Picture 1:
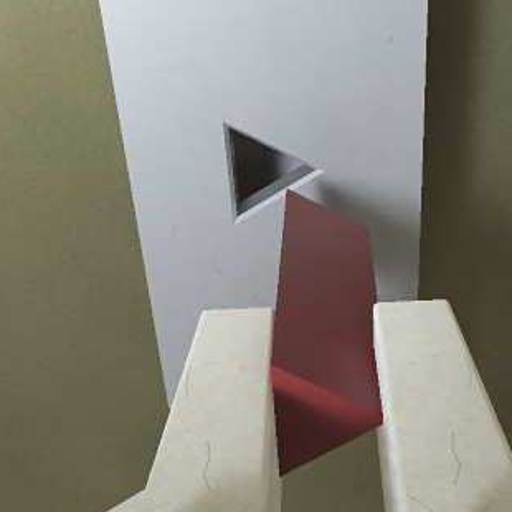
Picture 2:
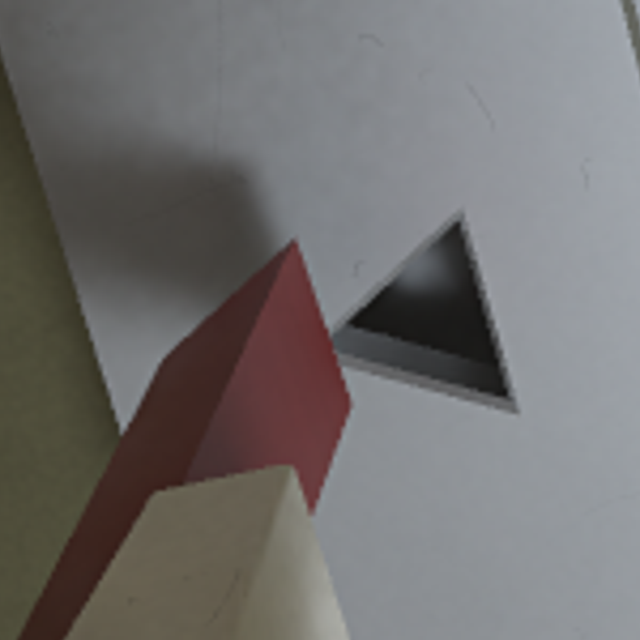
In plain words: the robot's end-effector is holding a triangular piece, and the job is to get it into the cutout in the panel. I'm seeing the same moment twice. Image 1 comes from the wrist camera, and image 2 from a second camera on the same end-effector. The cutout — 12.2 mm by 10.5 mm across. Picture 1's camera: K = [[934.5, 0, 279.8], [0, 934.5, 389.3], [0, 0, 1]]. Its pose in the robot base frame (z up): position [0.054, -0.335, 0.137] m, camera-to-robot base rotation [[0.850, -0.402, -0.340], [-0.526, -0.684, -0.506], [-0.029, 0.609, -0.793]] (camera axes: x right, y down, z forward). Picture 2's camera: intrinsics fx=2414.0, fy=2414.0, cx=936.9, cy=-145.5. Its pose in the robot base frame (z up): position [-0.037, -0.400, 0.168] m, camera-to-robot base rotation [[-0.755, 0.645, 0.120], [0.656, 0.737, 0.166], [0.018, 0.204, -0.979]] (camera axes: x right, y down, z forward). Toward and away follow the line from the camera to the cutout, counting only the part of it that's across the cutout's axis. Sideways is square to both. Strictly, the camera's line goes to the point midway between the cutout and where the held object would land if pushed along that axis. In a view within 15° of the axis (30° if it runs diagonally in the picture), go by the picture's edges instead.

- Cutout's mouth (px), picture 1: (260, 174)
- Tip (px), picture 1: (315, 231)
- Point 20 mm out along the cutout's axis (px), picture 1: (251, 252)
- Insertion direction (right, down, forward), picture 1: [0.03, -0.61, 0.79]
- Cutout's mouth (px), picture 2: (427, 326)
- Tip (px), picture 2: (270, 333)
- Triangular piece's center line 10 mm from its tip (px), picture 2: (230, 425)
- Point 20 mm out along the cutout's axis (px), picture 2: (356, 474)
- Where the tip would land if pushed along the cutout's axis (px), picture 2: (301, 284)
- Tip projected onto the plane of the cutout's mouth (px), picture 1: (315, 203)
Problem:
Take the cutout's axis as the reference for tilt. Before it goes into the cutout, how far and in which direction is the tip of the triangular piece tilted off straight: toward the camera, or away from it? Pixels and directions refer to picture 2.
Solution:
5° toward the camera
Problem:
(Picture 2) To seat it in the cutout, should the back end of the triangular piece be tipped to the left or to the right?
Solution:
left
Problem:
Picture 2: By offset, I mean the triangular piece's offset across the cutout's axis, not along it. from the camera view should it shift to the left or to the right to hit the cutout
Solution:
to the right
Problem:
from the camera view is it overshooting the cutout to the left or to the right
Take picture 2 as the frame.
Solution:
to the left
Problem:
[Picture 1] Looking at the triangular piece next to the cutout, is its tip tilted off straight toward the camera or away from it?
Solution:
Its tip is tilted off away from the camera.
